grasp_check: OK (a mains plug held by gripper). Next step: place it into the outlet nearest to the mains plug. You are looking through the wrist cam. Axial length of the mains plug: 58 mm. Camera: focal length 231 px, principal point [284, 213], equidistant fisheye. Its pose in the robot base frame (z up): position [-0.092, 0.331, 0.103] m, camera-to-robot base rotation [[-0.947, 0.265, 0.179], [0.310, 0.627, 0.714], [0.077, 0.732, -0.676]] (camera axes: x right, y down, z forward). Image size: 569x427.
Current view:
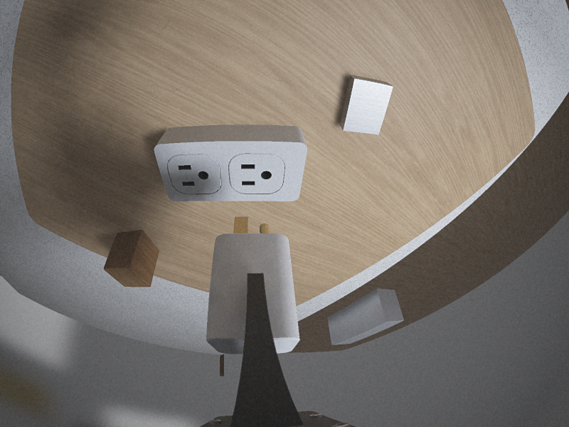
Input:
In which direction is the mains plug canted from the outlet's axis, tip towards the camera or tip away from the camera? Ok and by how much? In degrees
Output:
0°

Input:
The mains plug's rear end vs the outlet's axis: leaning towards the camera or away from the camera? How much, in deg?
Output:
0°

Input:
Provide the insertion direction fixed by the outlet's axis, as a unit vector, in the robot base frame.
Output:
[0.00, 0.00, -1.00]

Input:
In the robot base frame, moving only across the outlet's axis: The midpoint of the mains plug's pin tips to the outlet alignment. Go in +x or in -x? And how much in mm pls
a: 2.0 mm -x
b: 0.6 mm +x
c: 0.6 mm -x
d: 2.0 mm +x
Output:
a

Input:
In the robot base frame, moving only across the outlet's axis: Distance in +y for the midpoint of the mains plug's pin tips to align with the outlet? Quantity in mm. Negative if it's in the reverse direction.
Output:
-0.6

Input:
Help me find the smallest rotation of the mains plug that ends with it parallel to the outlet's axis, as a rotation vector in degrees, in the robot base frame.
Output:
[0, 0, 0]

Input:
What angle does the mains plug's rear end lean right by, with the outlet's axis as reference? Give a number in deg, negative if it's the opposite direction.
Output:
0
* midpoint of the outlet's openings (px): [256, 175]
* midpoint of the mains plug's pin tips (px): [252, 225]
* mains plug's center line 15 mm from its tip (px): [252, 251]
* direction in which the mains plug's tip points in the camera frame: [-0.08, -0.73, 0.68]
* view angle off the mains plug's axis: 50°
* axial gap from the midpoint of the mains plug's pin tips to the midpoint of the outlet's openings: 38.5 mm
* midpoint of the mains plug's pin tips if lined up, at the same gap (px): [255, 224]
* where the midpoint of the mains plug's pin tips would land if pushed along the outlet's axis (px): [253, 176]
